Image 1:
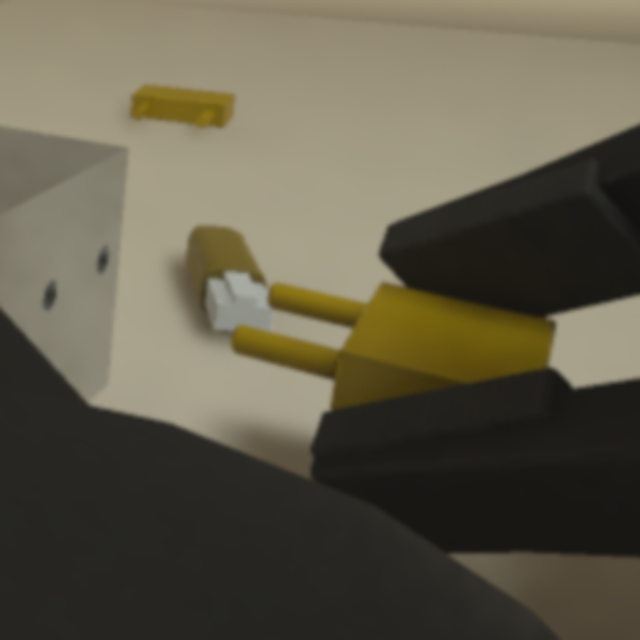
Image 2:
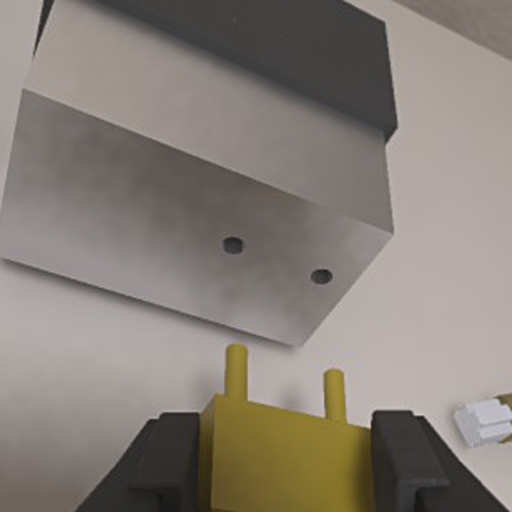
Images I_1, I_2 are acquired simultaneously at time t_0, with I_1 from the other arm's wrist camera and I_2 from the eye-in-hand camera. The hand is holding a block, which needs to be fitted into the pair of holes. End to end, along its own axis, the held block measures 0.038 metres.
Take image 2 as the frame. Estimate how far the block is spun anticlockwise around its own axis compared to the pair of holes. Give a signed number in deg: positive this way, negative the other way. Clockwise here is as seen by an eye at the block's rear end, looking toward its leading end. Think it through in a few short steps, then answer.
Across its leading end, its midline runs from (226, 345) to (342, 374)
Matched to the pair of holes, that would run from (226, 345) to (342, 374)
So it's rolled about 0°
So: 0
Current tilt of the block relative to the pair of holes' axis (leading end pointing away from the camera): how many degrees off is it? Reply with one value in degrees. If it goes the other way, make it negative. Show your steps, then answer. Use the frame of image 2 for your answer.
If it were straight, the block would be seen about 54° from end-on
It's seen about 56° from end-on
Its rear end leans 56 - 54 = 2° further from the camera, so its leading end points nearer to the camera
So: -2
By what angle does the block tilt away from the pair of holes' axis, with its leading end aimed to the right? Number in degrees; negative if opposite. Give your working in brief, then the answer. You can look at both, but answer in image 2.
Leading end at (286, 360)
30 mm back along its center line: (288, 490)
If it were straight, that would be at (284, 487)
The difference has a component of 4.1 px to the right
At about 5.25 px/mm, that's 4.1 / 5.25 = 0.8 mm
Its rear end leans asin(0.8 / 30) = 2° that way, so its leading end points to the left
So: -2
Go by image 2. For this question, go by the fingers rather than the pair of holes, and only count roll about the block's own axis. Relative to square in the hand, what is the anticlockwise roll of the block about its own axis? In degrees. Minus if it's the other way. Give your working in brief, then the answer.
Across its leading end, its midline runs from (226, 345) to (342, 374)
Square in the fingers, that would run from (222, 361) to (350, 359)
So it's rolled about 26° clockwise
So: -26
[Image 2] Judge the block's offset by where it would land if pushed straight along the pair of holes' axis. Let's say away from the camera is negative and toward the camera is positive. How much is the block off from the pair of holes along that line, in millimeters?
-1.2 mm
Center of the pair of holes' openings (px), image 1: (77, 277)
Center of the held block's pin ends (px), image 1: (252, 315)
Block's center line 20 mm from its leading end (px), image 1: (395, 351)
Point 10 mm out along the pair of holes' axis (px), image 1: (135, 291)
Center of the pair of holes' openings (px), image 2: (278, 261)
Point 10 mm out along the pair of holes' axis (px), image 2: (277, 293)
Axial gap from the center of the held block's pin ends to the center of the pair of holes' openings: 27.8 mm
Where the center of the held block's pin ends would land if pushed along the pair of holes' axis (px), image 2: (287, 265)
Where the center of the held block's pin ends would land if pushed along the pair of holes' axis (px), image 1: (83, 274)
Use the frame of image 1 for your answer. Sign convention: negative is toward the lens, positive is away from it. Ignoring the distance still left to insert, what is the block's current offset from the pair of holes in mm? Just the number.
2.4
